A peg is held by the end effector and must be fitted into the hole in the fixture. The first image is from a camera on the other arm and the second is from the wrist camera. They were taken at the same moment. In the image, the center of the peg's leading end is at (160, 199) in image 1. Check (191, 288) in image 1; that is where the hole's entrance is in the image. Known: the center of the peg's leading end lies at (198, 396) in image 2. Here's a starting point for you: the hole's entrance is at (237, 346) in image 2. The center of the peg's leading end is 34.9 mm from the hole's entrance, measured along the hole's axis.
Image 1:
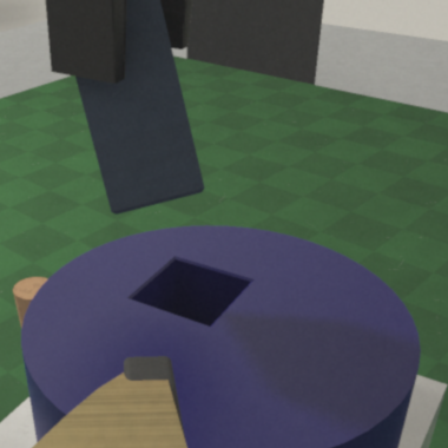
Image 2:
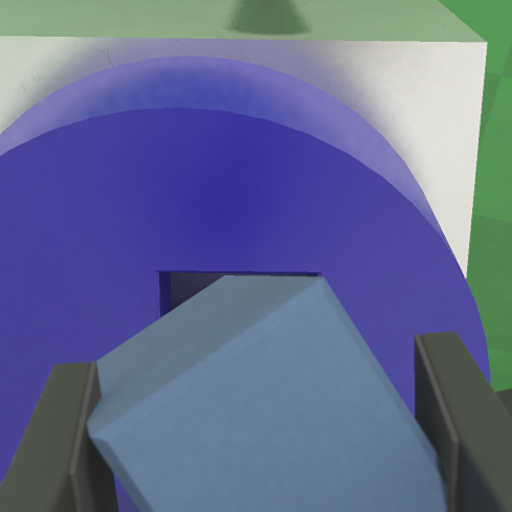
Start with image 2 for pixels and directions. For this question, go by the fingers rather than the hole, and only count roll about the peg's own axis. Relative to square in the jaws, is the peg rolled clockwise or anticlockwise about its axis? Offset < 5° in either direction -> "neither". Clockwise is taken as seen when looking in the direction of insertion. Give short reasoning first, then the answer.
Across its tip, its midline runs from (131, 442) to (263, 351)
Square in the fingers, that would run from (118, 405) to (276, 388)
So it's rolled about 29° anticlockwise
Answer: Anticlockwise

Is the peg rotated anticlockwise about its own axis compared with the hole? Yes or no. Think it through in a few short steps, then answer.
Across its tip, its midline runs from (131, 442) to (263, 351)
Matched to the hole, that would run from (117, 400) to (276, 392)
So it's rolled about 32° anticlockwise
Answer: Yes

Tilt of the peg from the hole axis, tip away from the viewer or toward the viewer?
Away

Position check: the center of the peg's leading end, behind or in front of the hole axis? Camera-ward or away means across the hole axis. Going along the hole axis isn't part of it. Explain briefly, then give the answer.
Image 2: tip at (198, 396), hole at (237, 346)
Image 1: tip at (160, 199), hole at (191, 288)
Let g be the gap along the axis, d the offset away from image 2's camera, and s the offset to the right in image 2
s ≈ -6.5 mm
In image 2 it looks 8.3 mm out along the axis: 0.45 g + 0.89 d + 0.03 s = 8.3
In image 1 it looks 28.3 mm out along the axis: 0.83 g - 0.29 d + 0.47 s = 28.3
Solving: g = 34.9 mm, d = -8.1 mm
Answer: In front

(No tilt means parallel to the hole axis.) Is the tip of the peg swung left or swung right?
It's swung left.

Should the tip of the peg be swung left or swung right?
It should be swung right.
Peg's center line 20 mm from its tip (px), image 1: (144, 137)
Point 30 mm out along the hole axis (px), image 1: (192, 211)
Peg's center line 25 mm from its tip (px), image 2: (222, 416)
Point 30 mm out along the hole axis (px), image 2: (235, 425)
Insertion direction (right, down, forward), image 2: [-0.01, -0.35, 0.94]
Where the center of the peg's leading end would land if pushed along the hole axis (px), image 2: (206, 307)
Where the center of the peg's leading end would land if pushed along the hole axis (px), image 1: (161, 290)

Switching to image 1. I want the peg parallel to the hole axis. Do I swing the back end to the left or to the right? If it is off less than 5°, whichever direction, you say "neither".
Right

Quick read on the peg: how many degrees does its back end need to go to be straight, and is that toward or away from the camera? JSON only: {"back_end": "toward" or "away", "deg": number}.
{"back_end": "toward", "deg": 21}
